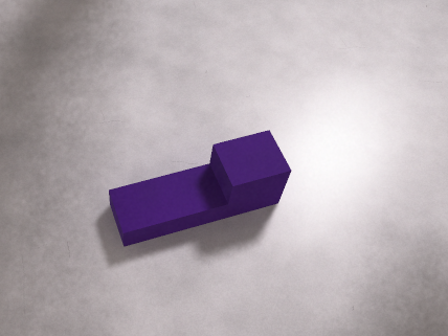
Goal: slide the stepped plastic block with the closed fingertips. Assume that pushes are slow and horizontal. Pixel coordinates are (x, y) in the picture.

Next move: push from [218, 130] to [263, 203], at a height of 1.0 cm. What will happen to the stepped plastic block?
It slides, and turns clockwise by about 45° (seen from above).
